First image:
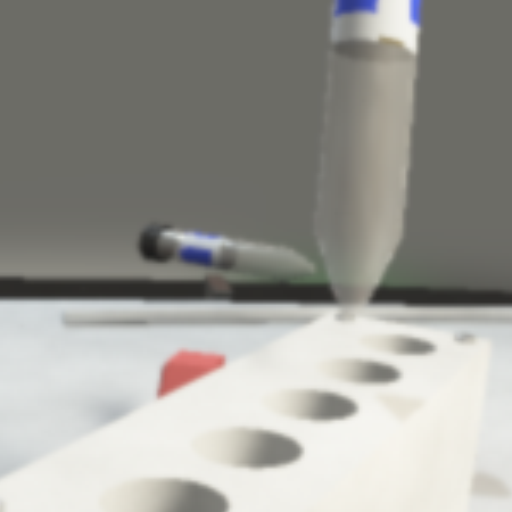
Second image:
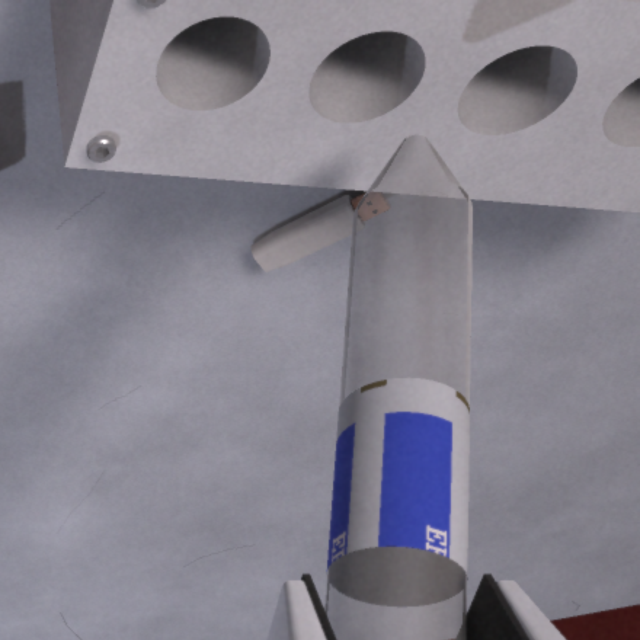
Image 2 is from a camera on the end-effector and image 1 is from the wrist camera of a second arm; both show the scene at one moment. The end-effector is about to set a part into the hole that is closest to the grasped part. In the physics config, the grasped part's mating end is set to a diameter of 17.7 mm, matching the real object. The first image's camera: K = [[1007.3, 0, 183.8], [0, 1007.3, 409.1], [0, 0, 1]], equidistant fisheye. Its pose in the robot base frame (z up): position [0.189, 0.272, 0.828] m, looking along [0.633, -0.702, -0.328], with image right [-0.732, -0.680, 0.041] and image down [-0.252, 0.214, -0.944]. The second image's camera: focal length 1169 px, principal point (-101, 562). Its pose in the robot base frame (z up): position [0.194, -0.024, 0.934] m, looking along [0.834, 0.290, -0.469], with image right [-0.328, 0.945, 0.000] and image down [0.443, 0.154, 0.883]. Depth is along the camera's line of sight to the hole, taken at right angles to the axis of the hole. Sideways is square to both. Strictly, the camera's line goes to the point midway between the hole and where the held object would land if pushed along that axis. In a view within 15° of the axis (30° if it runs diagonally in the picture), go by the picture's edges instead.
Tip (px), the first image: (350, 311)
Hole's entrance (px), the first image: (358, 370)
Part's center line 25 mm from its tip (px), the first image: (361, 189)
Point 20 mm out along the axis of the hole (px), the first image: (367, 278)
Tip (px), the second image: (415, 145)
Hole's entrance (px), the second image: (366, 79)
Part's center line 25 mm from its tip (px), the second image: (409, 260)
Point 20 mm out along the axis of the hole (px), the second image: (389, 163)
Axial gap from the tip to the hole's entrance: 14.0 mm
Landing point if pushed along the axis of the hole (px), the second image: (398, 86)
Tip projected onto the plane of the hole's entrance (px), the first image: (344, 376)
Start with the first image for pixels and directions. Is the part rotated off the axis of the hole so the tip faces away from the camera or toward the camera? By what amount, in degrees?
Toward, 13°
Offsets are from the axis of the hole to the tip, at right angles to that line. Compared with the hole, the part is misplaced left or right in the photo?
Left
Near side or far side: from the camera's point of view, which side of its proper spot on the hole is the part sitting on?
Near side
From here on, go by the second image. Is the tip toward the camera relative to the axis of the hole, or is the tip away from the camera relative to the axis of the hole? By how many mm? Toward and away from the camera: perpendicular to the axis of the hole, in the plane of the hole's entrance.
Away, 4.4 mm
